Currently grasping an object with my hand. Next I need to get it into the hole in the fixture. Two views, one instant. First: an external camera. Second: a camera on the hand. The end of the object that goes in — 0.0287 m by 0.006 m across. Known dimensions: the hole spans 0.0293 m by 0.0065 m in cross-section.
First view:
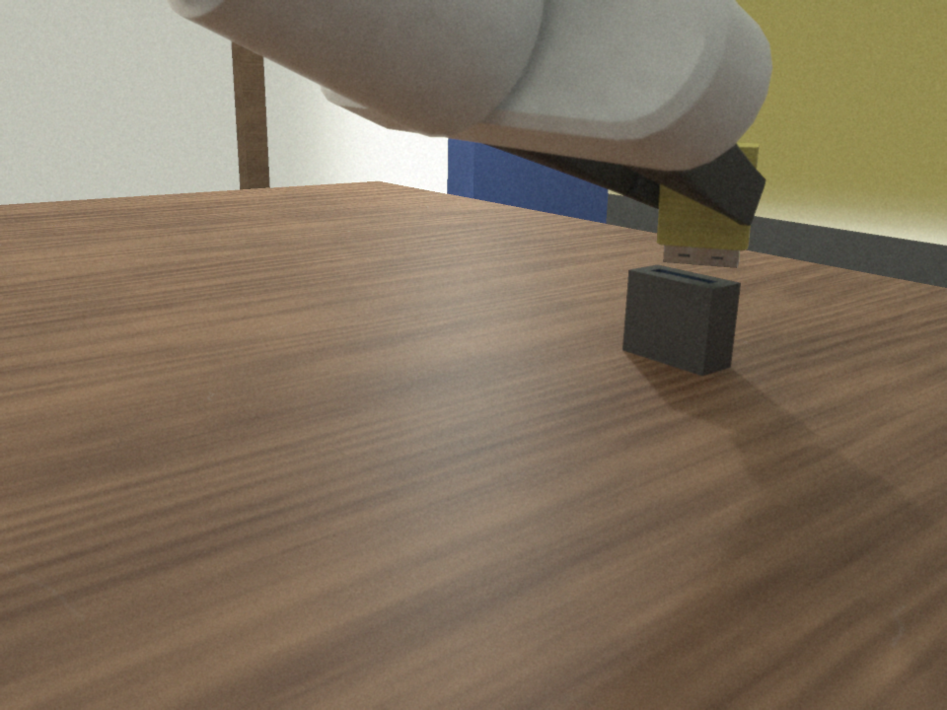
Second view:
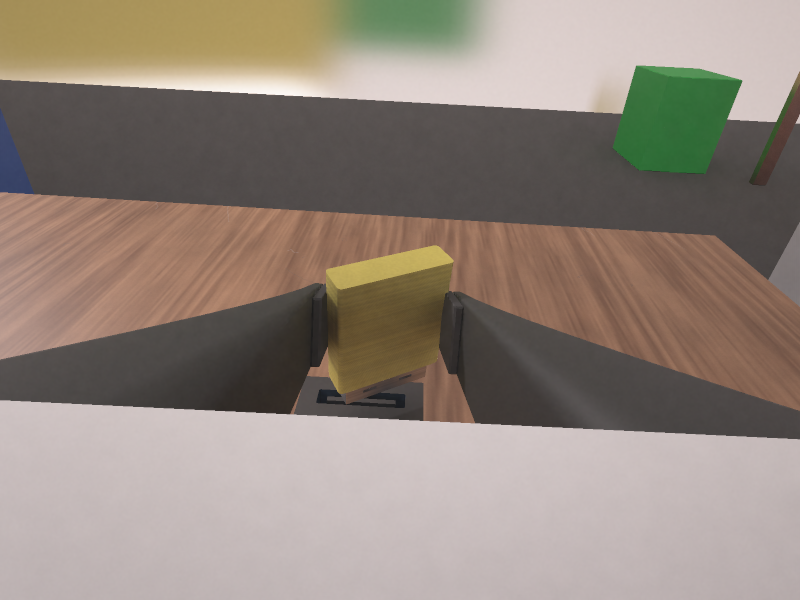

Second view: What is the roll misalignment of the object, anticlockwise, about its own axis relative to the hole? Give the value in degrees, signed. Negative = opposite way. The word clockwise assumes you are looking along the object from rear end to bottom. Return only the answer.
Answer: 31
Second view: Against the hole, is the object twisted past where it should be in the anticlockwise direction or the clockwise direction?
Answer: anticlockwise
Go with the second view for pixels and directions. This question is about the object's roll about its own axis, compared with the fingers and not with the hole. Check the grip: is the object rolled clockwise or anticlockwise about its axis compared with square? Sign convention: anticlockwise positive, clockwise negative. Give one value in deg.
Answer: 28
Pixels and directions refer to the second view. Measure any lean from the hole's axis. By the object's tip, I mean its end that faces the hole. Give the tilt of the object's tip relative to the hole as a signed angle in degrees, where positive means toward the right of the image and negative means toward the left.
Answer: -2°
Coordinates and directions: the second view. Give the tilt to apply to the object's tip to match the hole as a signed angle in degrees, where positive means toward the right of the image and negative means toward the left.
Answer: +2°
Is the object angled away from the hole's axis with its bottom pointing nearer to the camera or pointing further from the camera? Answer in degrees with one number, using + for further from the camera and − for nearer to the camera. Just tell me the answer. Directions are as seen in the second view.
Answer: 5
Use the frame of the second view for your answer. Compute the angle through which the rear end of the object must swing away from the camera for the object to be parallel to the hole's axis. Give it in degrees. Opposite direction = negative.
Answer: 5
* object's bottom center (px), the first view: (700, 263)
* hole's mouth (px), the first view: (683, 276)
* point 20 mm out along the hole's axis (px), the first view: (688, 226)
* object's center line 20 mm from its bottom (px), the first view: (704, 213)
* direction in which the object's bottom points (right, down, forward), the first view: [0.02, 0.93, 0.38]
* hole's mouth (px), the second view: (361, 398)
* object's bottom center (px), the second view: (383, 384)
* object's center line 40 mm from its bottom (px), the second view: (390, 285)
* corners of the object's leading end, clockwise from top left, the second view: (338, 391), (416, 365), (425, 377), (346, 405)
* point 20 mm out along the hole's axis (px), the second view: (361, 351)
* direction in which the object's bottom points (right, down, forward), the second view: [-0.07, 0.79, 0.61]
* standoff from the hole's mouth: 6.4 mm
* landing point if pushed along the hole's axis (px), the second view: (382, 398)
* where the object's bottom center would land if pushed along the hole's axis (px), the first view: (698, 279)
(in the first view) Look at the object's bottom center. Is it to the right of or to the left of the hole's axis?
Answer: right
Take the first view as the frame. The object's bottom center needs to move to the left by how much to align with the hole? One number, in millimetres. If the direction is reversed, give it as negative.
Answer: 6.2
